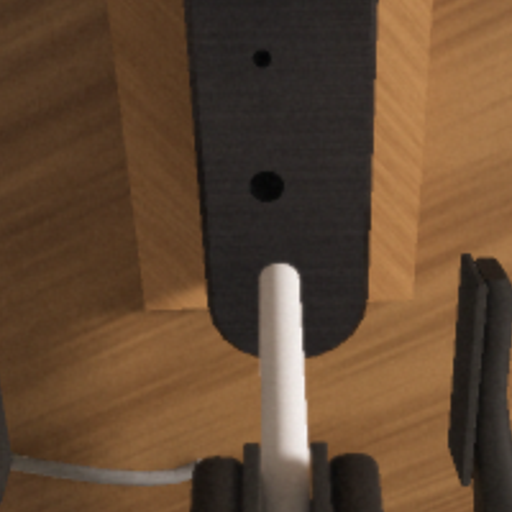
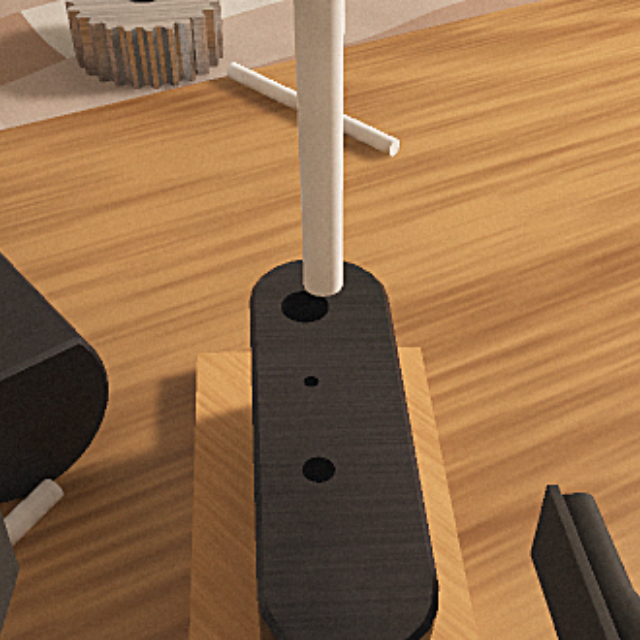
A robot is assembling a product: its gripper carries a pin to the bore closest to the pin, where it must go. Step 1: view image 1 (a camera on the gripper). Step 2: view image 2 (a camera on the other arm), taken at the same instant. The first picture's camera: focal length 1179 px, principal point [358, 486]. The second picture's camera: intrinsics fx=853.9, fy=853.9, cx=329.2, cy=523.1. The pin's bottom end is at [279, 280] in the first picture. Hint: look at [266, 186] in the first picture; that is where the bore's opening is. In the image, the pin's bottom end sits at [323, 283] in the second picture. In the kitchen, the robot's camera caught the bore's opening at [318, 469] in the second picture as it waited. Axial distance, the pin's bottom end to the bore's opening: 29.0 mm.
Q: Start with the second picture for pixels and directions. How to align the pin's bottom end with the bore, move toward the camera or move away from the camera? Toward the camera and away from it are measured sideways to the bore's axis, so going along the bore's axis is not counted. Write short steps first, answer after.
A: The second picture: tip at [323, 283], bore at [318, 469]
The first picture: tip at [279, 280], bore at [266, 186]
Let g be the gap along the axis, d the offset away from the second picture's camera, and s the offset to the right in the second picture
s ≈ -0.1 mm
In the second picture it looks 22.0 mm out along the axis: 0.65 g + 0.76 d = 22.0
In the first picture it looks 10.6 mm out along the axis: 0.49 g - 0.86 d + 0.11 s = 10.6
Solving: g = 29.0 mm, d = 4.2 mm
So: toward
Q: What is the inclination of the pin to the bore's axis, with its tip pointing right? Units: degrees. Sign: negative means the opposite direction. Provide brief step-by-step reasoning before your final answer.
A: Tip at [323, 283]
20 mm back along its center line: [320, 120]
If it were straight, that would be at [327, 119]
The difference has a component of 6.8 px left
At about 10.0 px/mm, that's 6.8 / 10.0 = 0.7 mm
Its back end leans asin(0.7 / 20) = 2° that way, so its tip points right
So: 2
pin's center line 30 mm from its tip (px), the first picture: [284, 454]
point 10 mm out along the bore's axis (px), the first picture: [270, 225]
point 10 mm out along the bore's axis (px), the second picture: [319, 421]
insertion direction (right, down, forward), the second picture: [-0.03, 0.60, 0.80]
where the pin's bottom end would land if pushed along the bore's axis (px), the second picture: [318, 446]
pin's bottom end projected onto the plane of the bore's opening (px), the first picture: [267, 157]
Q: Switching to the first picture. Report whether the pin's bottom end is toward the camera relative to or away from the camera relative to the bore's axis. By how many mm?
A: toward, 4.3 mm
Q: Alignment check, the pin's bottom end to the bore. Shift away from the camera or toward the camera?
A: away
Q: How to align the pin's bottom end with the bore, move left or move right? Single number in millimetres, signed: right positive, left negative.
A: -0.5
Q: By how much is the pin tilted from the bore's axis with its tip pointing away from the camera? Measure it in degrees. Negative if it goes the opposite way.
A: 0
